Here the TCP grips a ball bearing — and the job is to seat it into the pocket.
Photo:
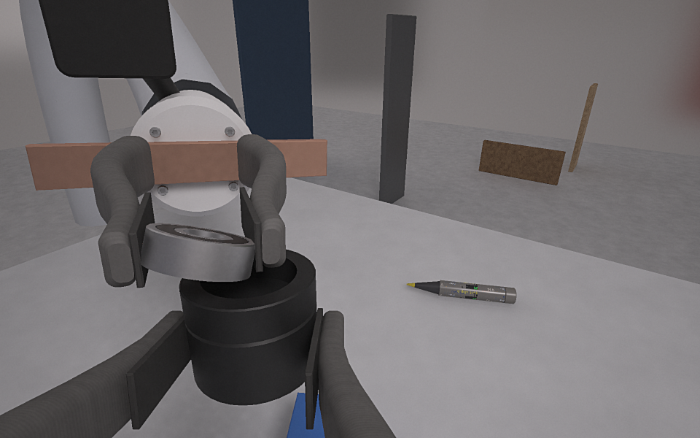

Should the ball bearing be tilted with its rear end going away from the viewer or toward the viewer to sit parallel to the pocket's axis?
toward

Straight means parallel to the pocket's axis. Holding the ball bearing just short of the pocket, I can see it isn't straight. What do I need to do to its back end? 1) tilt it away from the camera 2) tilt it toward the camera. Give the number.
2

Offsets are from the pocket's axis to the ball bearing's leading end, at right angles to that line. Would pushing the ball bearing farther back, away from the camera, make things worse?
No

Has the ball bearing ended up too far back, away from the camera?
No

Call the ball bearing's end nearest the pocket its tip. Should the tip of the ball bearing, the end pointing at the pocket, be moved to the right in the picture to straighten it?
Yes

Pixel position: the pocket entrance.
(249, 273)

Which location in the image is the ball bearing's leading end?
(197, 267)

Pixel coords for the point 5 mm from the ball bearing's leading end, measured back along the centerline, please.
(201, 248)

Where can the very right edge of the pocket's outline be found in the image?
(295, 266)

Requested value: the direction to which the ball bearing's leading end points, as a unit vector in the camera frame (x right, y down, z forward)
[-0.21, 0.98, 0.03]

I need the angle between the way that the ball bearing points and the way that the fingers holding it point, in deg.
77°

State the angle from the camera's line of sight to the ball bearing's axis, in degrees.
78°

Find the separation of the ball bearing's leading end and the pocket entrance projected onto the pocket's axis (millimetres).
7 mm

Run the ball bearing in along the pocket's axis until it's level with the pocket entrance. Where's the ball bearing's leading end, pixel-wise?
(201, 292)

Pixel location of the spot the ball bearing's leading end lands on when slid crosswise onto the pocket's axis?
(247, 250)
